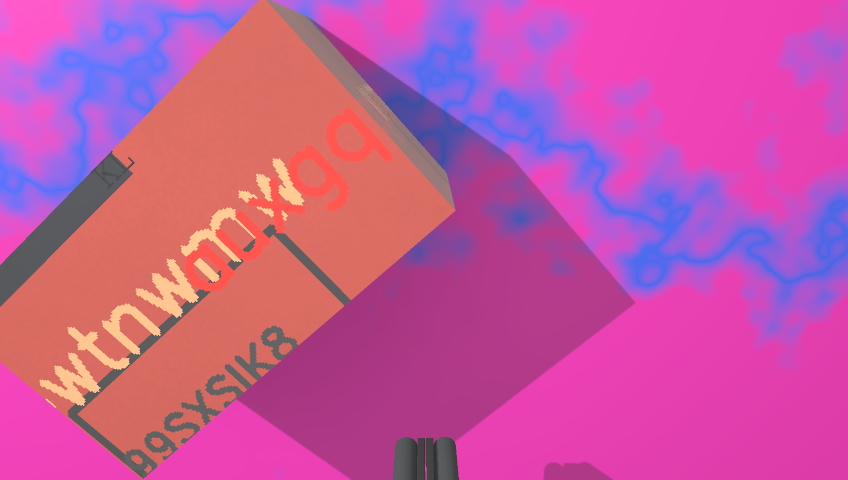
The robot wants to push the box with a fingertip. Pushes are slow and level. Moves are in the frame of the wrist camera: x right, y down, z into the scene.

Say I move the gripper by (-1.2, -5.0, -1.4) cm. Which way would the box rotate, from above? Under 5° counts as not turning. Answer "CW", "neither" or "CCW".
CCW

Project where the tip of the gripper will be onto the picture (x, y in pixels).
(354, 213)

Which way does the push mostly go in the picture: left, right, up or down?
up
